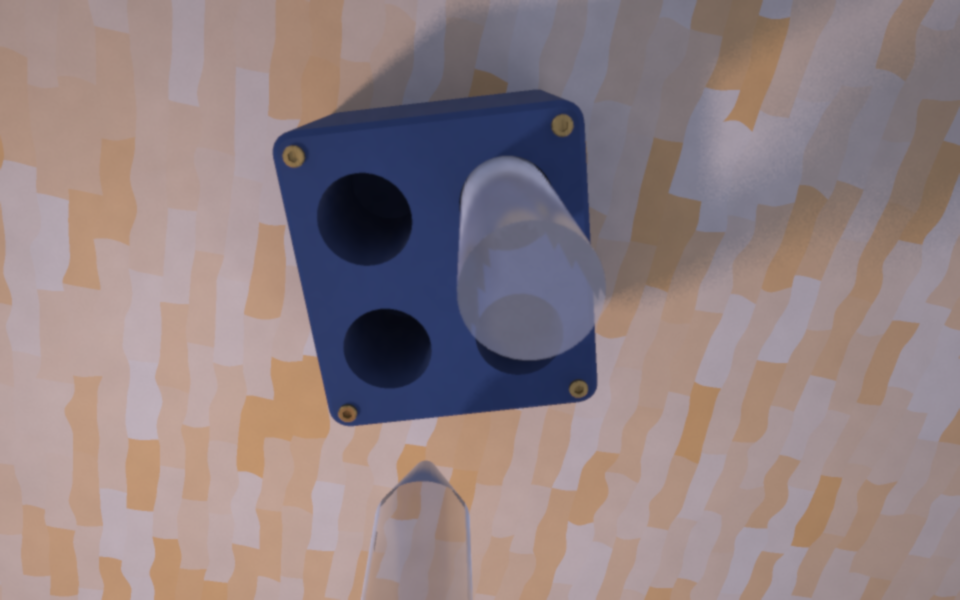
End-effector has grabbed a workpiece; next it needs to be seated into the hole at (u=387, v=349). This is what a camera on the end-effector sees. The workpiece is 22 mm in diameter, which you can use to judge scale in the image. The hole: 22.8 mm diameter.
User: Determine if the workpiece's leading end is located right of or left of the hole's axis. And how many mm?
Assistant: right, 14.9 mm
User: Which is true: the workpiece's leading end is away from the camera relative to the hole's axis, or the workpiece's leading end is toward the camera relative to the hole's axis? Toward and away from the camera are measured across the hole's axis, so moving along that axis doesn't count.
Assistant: away
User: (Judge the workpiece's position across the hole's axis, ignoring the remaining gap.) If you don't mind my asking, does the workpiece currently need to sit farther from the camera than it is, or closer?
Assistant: closer
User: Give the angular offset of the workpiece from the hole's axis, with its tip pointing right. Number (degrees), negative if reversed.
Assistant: -1
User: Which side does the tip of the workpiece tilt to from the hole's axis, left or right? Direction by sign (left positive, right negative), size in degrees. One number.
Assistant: 1
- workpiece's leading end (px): (425, 469)
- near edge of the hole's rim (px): (393, 309)
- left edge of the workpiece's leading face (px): (415, 468)
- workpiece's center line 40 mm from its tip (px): (418, 589)
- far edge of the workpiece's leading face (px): (424, 478)
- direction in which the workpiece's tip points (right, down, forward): [-0.04, -0.35, 0.93]
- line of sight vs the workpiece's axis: 36°
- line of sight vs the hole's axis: 26°
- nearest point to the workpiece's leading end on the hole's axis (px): (382, 366)
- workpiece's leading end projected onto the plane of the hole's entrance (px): (427, 447)
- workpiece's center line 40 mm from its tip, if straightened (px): (413, 588)
